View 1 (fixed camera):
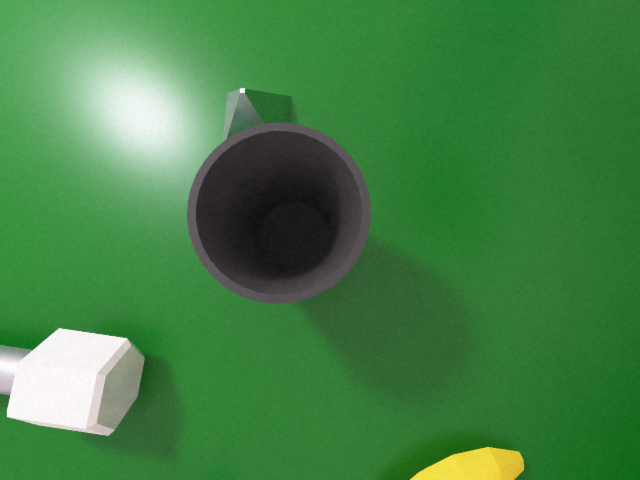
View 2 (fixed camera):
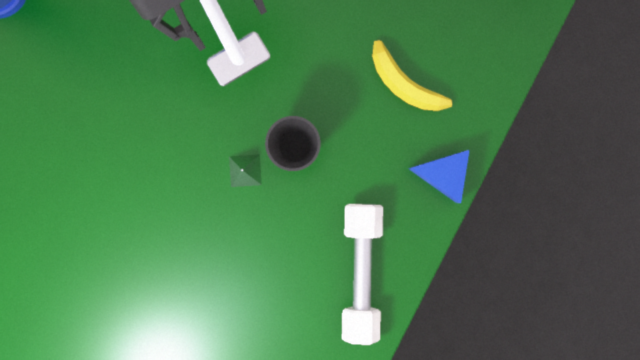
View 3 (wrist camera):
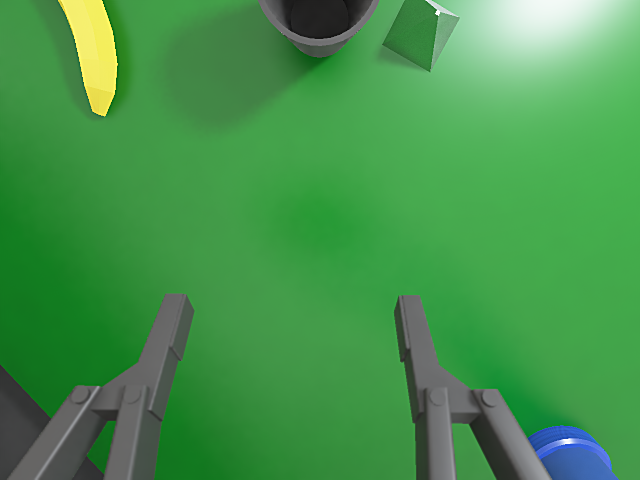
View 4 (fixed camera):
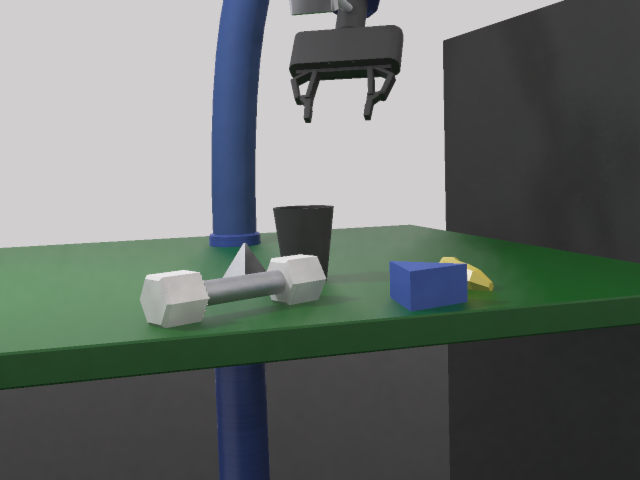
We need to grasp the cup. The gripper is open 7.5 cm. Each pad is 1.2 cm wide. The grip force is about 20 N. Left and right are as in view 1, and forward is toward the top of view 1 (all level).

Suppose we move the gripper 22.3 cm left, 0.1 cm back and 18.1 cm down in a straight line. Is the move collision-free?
No
